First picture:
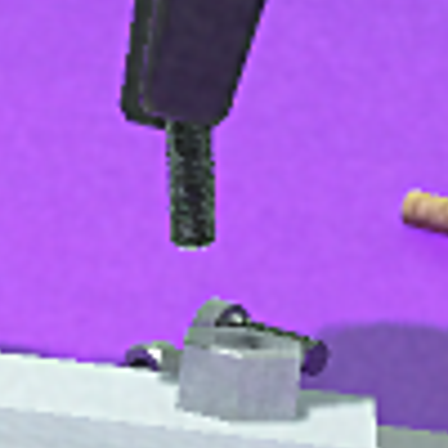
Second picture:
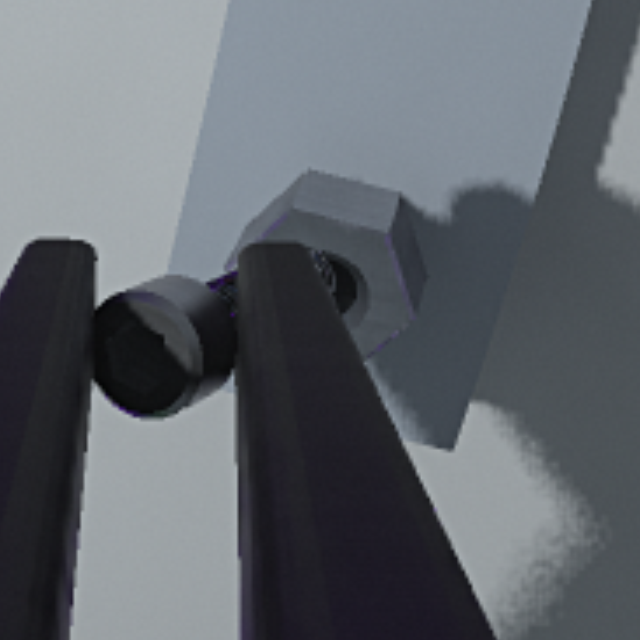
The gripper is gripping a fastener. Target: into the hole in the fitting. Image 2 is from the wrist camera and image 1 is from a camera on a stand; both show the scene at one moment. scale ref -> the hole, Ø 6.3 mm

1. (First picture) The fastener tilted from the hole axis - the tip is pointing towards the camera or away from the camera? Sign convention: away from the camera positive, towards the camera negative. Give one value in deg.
19

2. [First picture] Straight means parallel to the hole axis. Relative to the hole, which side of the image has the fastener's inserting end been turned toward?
Right

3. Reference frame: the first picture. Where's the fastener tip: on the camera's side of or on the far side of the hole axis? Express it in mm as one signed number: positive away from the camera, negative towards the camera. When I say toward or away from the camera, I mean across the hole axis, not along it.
-1
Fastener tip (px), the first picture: [193, 239]
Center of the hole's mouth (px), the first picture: [243, 340]
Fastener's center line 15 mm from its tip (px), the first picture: [189, 133]
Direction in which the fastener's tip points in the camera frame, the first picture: [0.06, 0.85, 0.53]
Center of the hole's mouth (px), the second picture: [318, 295]
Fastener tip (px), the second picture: [302, 279]
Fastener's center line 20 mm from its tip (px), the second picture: [173, 341]
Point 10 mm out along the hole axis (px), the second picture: [297, 349]
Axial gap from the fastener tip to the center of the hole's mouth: 12 mm
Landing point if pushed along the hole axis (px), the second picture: [328, 215]
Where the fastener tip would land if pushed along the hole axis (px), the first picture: [182, 334]
